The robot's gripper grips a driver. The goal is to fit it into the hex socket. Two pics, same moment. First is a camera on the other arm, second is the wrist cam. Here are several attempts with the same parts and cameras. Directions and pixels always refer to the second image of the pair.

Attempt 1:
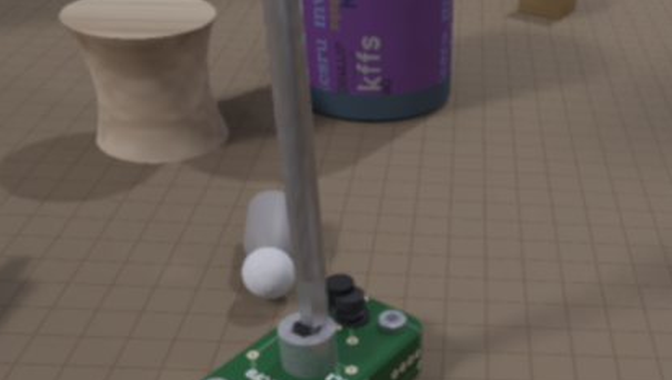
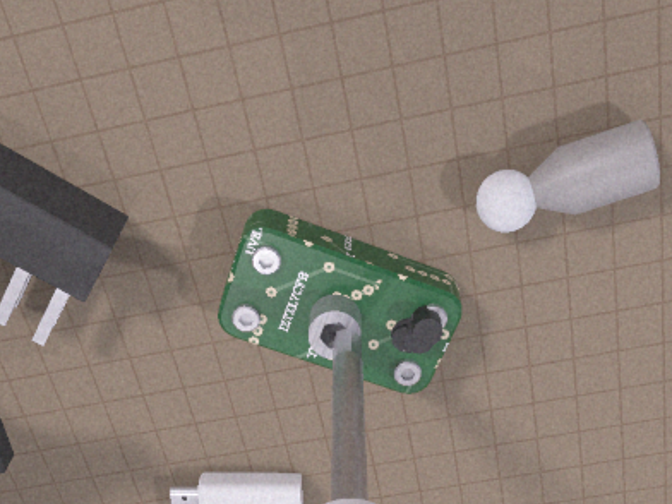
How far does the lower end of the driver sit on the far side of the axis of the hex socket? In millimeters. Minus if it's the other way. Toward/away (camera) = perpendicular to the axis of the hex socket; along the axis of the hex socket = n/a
+1
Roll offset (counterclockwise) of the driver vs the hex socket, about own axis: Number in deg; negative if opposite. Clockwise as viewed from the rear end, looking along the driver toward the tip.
+4
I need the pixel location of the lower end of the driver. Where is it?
(347, 339)
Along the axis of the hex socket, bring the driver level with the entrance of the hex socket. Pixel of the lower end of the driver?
(347, 339)

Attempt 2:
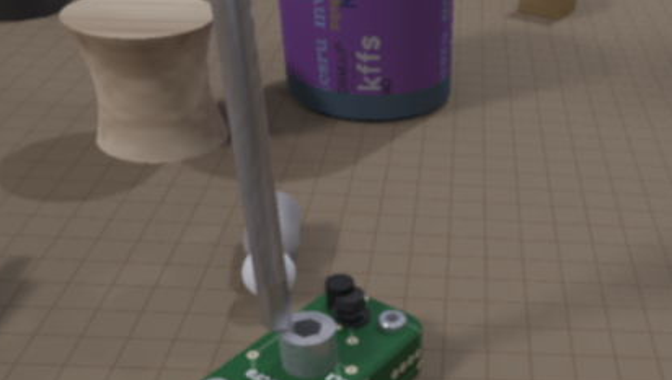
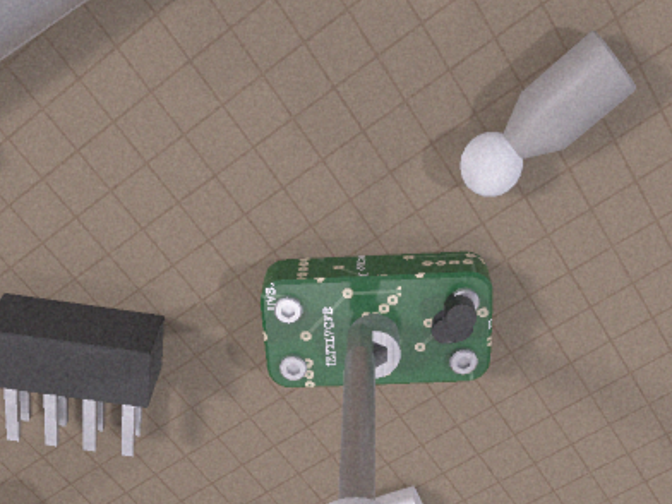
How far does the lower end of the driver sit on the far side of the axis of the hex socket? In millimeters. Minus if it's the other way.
-4
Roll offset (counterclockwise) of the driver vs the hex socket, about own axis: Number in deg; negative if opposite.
-3
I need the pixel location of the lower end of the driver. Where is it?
(360, 335)
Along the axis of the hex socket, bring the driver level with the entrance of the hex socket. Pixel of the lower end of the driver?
(360, 334)

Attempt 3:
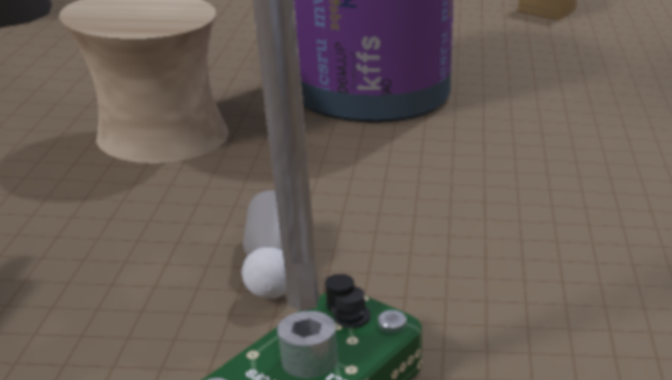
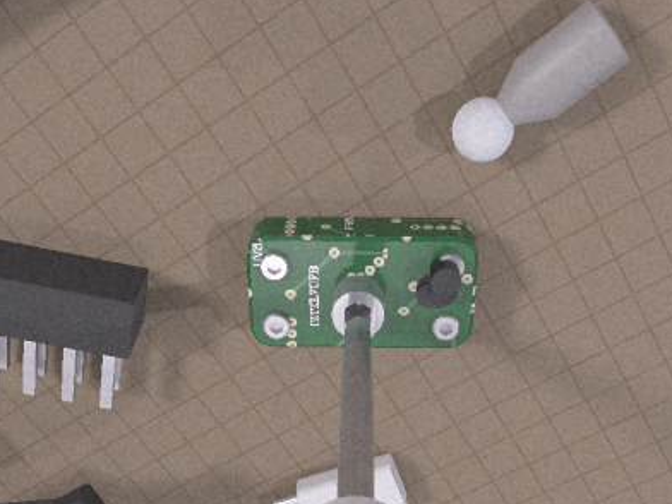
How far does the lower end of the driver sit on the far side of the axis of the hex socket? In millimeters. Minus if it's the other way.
0
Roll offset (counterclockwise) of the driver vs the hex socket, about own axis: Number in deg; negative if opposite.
0
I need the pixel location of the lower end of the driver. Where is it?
(357, 328)
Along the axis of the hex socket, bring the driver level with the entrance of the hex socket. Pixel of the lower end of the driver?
(358, 315)

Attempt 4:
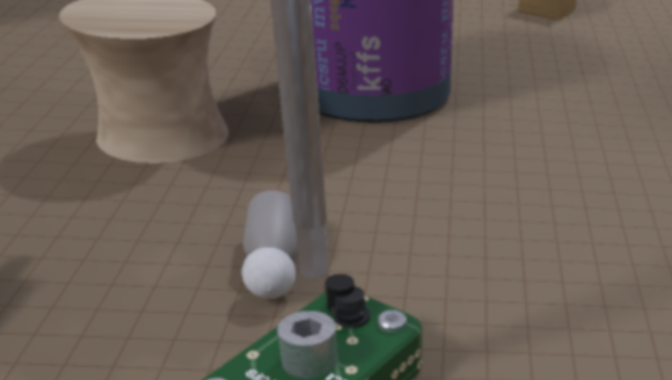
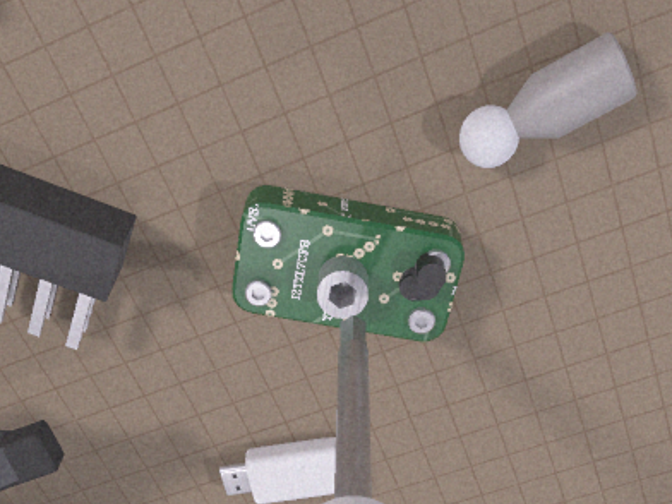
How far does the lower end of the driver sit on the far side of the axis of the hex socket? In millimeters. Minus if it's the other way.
+1
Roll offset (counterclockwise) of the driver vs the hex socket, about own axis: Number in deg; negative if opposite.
+10
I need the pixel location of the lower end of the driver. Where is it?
(353, 327)
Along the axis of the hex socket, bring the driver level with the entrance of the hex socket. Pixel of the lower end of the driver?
(353, 301)

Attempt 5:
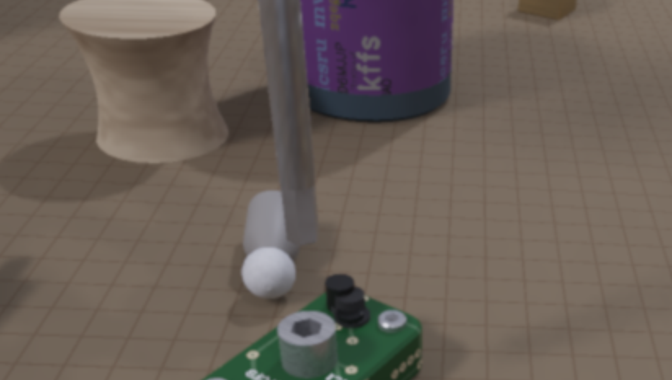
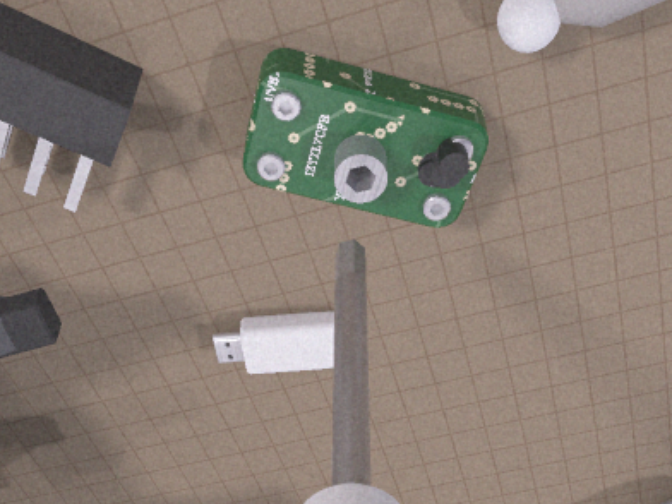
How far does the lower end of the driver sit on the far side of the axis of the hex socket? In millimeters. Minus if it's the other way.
+2
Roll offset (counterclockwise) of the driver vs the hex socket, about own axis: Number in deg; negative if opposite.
+2
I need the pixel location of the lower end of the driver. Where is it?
(350, 251)
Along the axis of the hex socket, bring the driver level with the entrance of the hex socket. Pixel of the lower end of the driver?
(349, 189)
